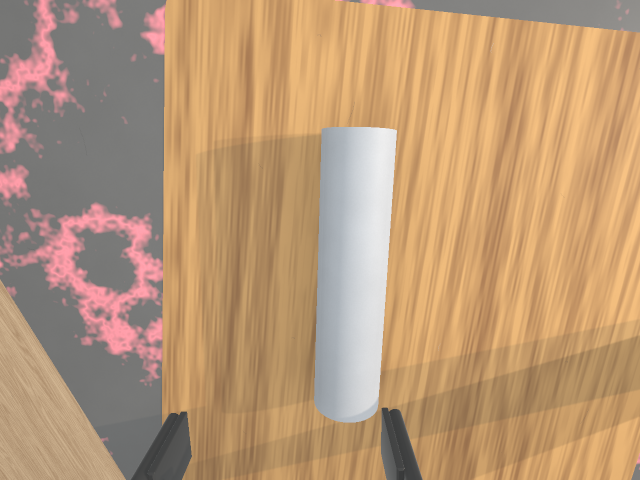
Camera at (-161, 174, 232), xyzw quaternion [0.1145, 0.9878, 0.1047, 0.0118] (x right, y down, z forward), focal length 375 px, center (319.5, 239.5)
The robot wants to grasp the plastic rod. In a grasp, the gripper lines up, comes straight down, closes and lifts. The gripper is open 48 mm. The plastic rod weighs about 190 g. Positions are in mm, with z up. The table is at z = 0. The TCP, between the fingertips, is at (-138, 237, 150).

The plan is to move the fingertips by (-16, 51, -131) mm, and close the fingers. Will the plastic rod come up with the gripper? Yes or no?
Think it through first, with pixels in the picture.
Open fingertips: (311, 347) and (388, 345)
Their height above the table: 19 mm
Way in: clear.
The fingers overlap it by 21 mm from their tips.
Width at the pads: 40 mm
Once gripped, the pads press on it head-on.
Weight: about 190 g
Center of mass: (351, 276), 46 mm horizontally from the middle of where it's gripped
The pads can hold that.
Answer: Yes

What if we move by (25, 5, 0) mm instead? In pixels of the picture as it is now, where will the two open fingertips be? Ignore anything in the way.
(102, 470) and (288, 466)
